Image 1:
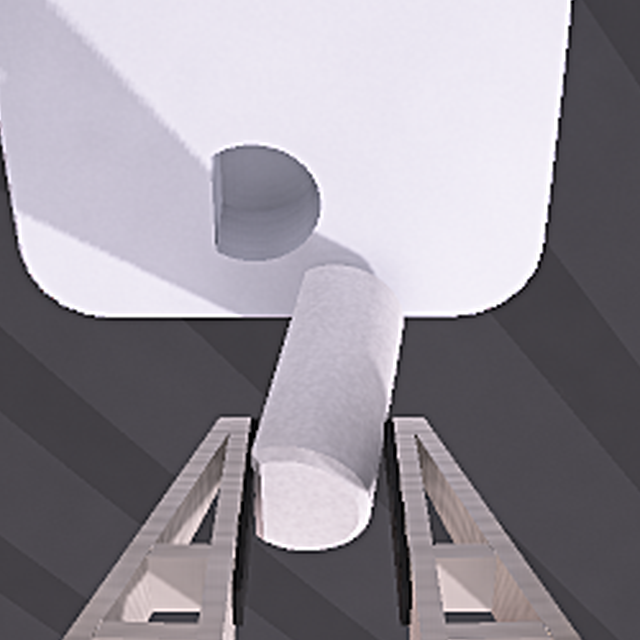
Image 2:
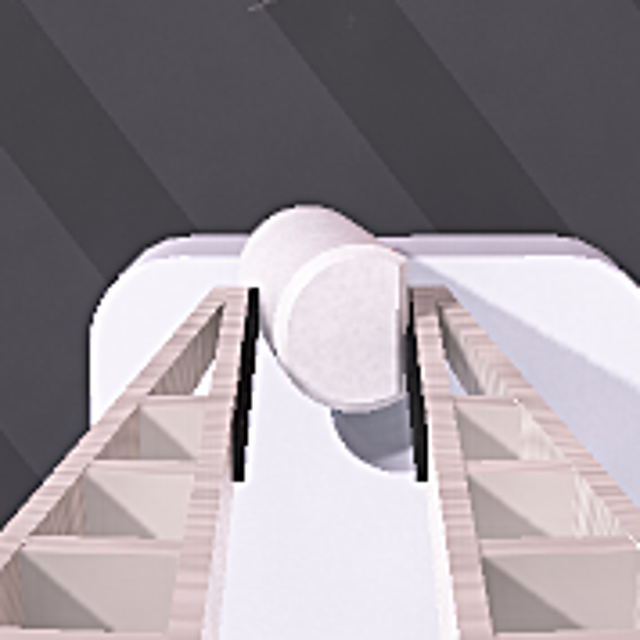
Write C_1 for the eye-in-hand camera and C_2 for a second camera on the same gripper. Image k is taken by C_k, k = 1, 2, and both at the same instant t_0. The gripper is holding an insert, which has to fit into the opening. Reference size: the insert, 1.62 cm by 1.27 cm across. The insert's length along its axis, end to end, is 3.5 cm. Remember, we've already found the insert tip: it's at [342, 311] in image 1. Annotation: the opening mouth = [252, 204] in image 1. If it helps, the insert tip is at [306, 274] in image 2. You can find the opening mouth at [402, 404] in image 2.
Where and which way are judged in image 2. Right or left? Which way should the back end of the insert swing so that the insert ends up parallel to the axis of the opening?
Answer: left
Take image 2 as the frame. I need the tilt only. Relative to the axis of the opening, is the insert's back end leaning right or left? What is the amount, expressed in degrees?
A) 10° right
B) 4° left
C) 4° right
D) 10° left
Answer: A
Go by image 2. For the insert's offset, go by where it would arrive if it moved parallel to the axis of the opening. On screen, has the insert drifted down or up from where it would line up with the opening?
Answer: Up
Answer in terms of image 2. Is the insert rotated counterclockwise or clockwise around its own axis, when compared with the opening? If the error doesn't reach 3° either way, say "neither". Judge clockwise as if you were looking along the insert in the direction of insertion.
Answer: neither
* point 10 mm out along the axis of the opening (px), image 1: [249, 249]
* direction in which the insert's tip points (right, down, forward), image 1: [0.16, -0.57, 0.81]
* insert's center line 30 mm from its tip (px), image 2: [352, 321]
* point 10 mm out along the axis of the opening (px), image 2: [405, 427]
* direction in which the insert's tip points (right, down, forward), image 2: [-0.16, -0.01, 0.99]
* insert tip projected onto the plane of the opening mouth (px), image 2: [306, 273]
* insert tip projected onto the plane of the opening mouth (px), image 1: [342, 307]
